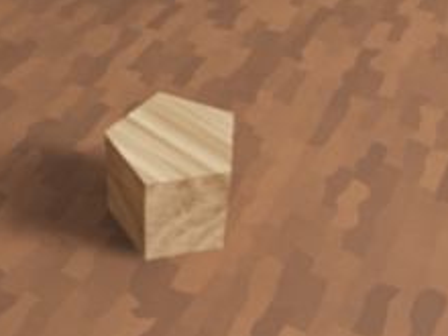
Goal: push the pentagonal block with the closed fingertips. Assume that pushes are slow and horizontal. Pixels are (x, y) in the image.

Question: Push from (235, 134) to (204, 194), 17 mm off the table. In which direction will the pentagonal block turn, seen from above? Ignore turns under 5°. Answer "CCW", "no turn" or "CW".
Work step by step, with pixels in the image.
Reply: In the image, it goes mostly down.
The center of mass is at (173, 177). Projected to the push's height, it's at (172, 186).
The push's line passes right of the center of mass.
Pushing down, right of the center of mass, turns it clockwise.
Answer: CW
